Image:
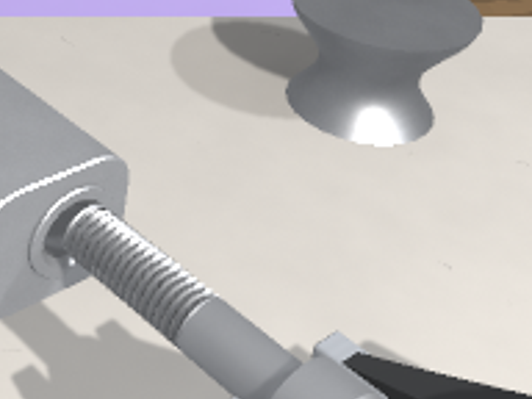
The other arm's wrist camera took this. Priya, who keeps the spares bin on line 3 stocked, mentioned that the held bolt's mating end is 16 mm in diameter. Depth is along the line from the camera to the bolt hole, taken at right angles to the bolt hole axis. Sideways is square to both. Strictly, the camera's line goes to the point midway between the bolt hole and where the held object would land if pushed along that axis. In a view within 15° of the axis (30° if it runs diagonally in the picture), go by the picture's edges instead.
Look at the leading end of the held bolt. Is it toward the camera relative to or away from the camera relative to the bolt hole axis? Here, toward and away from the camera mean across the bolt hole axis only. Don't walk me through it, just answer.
Toward
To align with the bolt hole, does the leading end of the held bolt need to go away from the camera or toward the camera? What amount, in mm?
Away, 2.5 mm
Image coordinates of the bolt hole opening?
[74, 233]
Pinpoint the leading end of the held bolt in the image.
[85, 228]
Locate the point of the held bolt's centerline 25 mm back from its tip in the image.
[151, 283]
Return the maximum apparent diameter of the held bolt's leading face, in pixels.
57 px
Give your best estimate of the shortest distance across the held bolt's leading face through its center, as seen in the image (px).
32 px
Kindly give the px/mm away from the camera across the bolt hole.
2.2
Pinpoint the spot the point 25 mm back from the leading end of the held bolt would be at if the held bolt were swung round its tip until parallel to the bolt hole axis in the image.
[151, 283]
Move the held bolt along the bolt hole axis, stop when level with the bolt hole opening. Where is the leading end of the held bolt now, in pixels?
[76, 221]
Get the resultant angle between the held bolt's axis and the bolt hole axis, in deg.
0°
